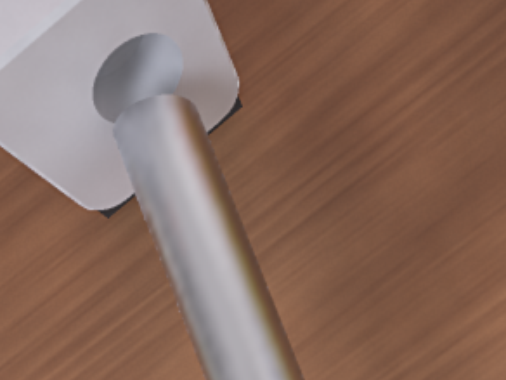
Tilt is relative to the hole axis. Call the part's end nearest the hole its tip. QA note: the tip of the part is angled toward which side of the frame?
Right

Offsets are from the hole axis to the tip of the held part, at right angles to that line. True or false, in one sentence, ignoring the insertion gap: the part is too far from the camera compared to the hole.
True, it is too far from the camera.

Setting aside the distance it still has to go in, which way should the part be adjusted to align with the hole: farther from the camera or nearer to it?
Nearer

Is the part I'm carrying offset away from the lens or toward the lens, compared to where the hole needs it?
It's offset away from the lens.
